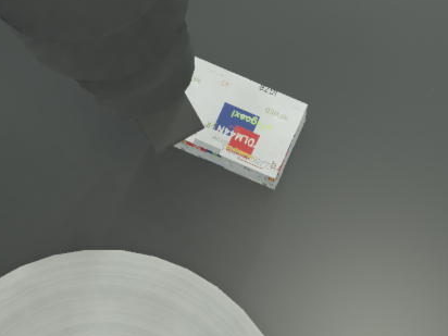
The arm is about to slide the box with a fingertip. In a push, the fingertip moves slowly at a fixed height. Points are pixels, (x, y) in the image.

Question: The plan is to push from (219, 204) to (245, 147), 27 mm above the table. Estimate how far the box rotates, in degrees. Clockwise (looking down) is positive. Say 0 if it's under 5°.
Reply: -18
